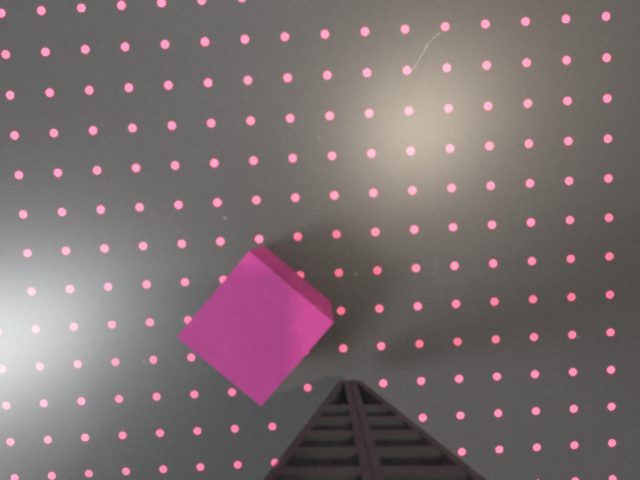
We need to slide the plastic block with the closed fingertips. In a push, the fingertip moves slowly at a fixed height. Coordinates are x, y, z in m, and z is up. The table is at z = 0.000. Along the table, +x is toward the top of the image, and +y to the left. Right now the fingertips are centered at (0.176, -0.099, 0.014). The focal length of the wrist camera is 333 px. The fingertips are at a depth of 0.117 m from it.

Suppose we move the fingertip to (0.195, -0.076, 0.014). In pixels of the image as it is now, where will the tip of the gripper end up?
(284, 336)

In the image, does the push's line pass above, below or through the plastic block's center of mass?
Through it

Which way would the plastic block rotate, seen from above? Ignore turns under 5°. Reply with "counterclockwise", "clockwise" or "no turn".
no turn
